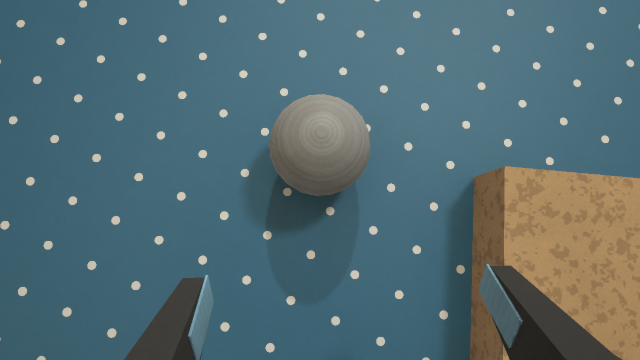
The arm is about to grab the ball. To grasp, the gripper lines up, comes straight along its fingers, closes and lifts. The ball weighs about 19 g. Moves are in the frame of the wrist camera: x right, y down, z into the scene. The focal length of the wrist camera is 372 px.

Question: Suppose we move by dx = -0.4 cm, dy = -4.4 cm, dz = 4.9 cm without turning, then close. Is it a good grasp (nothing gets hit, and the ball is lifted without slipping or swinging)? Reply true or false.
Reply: true

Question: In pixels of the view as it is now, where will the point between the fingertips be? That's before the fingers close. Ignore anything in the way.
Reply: (327, 134)

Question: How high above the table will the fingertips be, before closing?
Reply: 2.3 cm

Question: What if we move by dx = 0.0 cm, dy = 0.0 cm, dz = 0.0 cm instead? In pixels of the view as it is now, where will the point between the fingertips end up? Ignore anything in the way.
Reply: (348, 284)

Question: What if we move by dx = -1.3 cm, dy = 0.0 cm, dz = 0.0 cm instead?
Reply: (296, 282)

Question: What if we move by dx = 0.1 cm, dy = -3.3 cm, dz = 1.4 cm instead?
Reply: (346, 155)

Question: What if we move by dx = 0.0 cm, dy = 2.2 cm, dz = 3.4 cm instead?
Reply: (341, 318)
